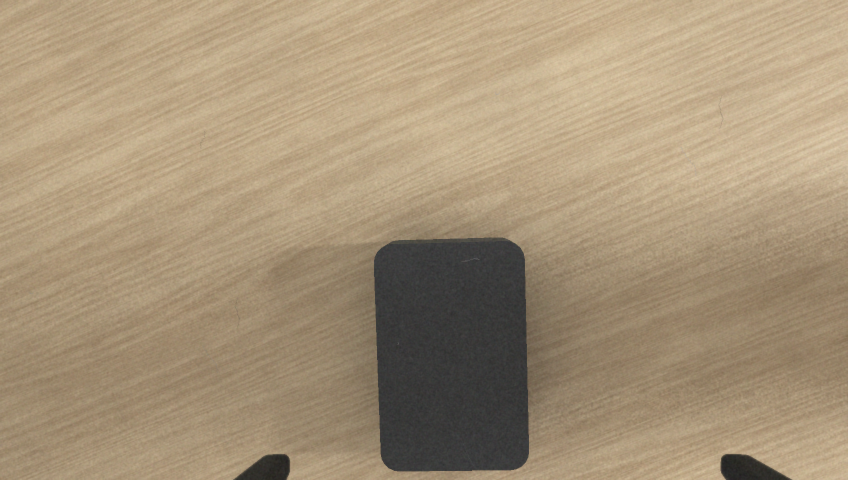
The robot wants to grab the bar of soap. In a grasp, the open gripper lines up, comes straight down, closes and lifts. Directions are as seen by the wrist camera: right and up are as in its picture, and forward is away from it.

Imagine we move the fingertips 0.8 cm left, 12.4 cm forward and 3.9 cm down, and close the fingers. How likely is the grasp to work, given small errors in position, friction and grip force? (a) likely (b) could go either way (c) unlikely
b
